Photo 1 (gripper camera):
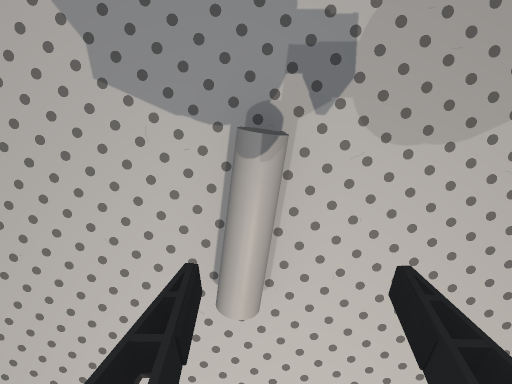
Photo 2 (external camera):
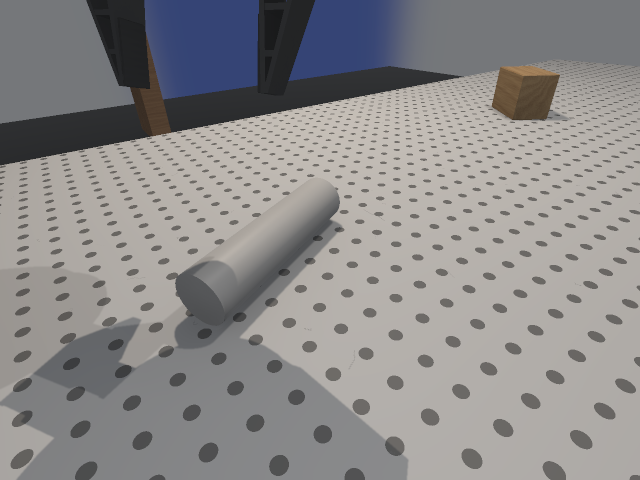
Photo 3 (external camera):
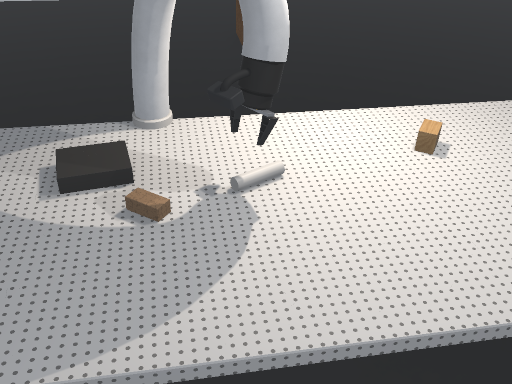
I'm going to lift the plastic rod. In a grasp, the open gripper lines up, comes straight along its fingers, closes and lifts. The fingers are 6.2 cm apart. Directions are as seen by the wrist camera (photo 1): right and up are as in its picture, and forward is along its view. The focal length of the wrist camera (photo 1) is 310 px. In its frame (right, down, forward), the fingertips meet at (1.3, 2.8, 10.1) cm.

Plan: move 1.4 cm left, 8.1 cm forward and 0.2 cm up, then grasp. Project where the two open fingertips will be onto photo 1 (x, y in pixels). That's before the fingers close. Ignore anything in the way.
(201, 236) and (307, 237)

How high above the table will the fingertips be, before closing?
1.2 cm

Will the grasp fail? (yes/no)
no
